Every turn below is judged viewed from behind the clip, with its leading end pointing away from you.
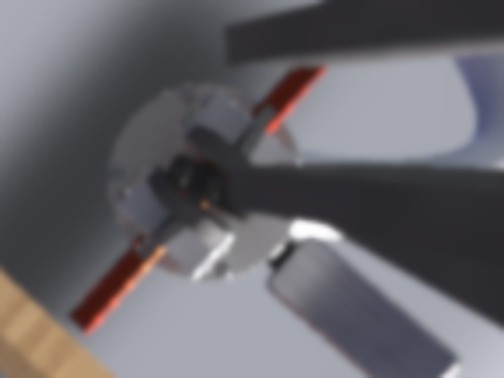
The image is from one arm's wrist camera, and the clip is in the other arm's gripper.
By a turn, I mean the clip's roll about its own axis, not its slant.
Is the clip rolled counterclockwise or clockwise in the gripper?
Clockwise
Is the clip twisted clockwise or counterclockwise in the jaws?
Clockwise
